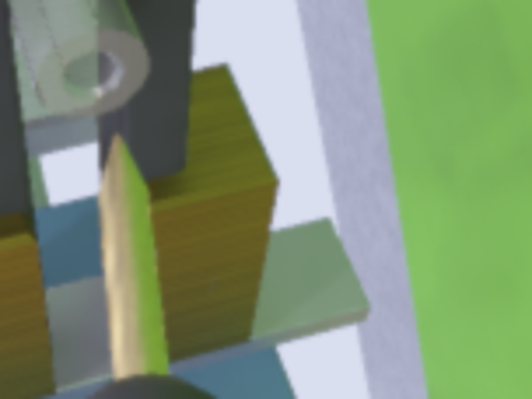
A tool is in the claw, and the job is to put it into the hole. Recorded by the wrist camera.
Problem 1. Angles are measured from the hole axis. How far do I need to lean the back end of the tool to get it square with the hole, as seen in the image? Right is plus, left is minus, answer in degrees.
11.5°
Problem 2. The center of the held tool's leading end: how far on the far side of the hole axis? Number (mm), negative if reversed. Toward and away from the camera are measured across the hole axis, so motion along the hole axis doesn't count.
-0.2
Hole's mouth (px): (92, 75)
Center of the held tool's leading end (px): (117, 137)
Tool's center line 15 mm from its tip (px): (130, 268)
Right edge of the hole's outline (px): (116, 66)
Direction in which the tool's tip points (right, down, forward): [-0.10, -0.80, 0.59]
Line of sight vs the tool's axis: 48.3 deg
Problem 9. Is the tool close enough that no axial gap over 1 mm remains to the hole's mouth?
No
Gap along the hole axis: 8.7 mm
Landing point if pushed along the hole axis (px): (92, 74)
